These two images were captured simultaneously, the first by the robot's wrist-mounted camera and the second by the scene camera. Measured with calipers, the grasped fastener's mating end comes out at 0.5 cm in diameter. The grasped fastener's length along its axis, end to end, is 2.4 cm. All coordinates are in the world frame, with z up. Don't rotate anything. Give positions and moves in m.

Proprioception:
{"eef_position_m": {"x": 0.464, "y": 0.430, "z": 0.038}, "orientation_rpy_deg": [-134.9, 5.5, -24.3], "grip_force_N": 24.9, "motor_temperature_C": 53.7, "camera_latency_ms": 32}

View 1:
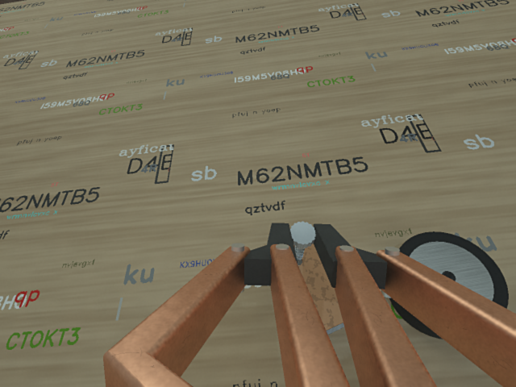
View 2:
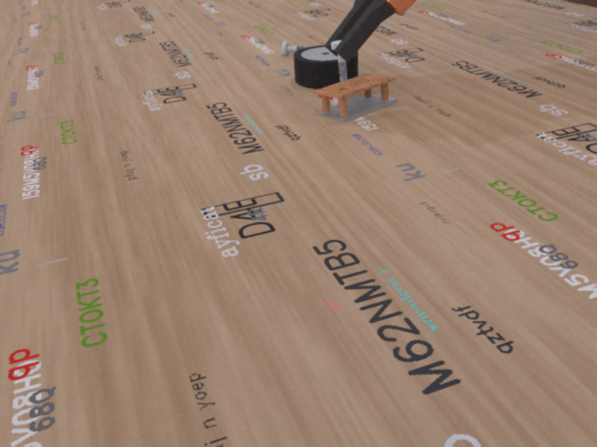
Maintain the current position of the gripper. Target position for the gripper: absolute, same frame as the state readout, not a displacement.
{"x": 0.464, "y": 0.430, "z": 0.038}
